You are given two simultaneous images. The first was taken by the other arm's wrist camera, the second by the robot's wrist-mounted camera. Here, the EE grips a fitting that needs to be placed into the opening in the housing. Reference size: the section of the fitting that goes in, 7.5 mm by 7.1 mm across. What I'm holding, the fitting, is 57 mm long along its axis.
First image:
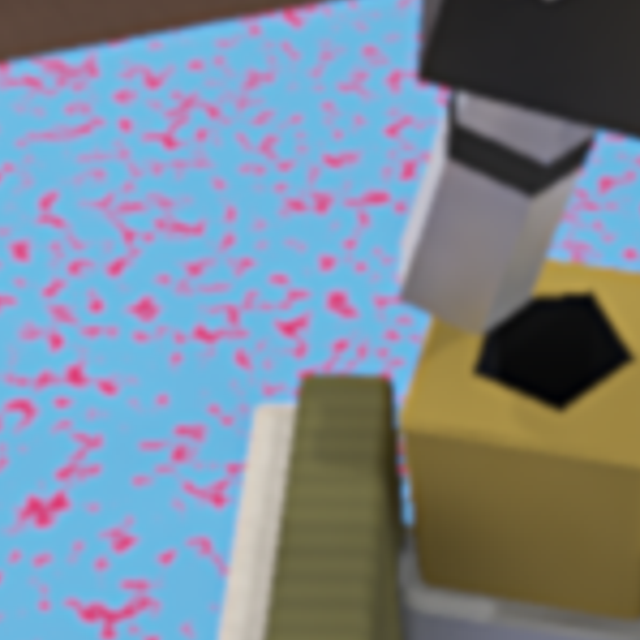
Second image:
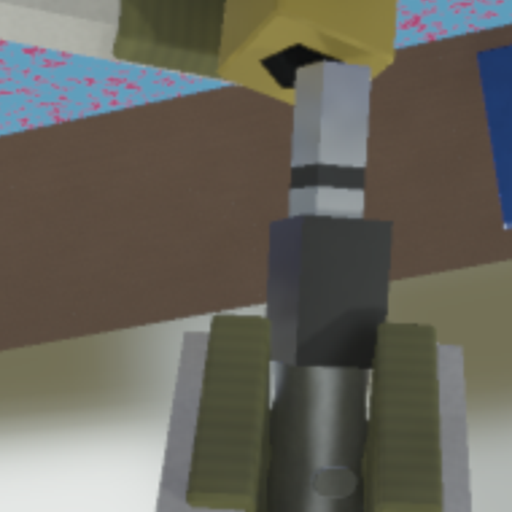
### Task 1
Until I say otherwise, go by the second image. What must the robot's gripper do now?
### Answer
Swing the fitting's tail end 2° left and 20° to the near side, pivoting on its tip. Turn it 11° clockwise, as seen from its tail end. Move the fitting 3 mm left and 4 mm to the far side. Then slide it straight in.
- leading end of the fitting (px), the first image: (457, 287)
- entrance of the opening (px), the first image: (551, 346)
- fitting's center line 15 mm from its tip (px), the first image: (543, 50)
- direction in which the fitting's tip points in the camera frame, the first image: [-0.32, 0.65, 0.69]
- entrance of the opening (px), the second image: (303, 69)
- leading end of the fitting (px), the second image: (337, 70)
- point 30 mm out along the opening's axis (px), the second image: (275, 353)
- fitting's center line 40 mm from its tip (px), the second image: (315, 481)
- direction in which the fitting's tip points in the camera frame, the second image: [0.05, -0.99, -0.09]
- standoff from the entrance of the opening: 2 mm
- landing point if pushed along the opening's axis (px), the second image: (339, 48)
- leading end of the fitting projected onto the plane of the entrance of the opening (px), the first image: (459, 317)
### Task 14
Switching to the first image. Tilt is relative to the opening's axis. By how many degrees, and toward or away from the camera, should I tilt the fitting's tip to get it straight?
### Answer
7 degrees, away from the camera.
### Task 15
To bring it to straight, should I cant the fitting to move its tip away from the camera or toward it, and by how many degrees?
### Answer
Tip away from the camera, 7°
